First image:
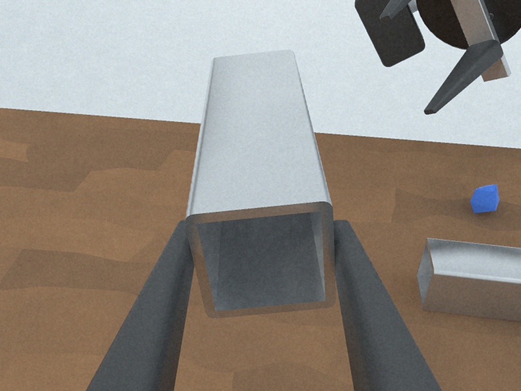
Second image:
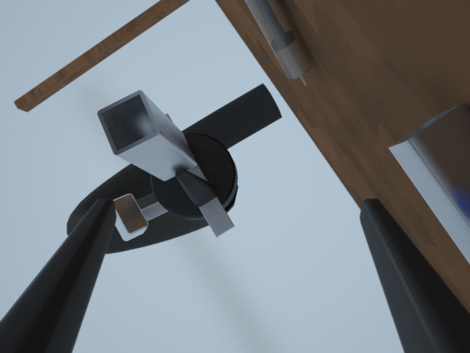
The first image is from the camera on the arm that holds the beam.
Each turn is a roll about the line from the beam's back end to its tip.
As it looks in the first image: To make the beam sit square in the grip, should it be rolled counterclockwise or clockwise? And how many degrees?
Clockwise, 6 deg
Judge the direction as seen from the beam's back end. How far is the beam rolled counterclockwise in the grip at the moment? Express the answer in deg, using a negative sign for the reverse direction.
6
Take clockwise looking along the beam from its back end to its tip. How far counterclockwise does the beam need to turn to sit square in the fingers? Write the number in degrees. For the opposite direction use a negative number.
-6
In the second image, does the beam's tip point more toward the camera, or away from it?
Toward
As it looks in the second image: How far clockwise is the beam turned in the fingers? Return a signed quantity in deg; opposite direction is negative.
6
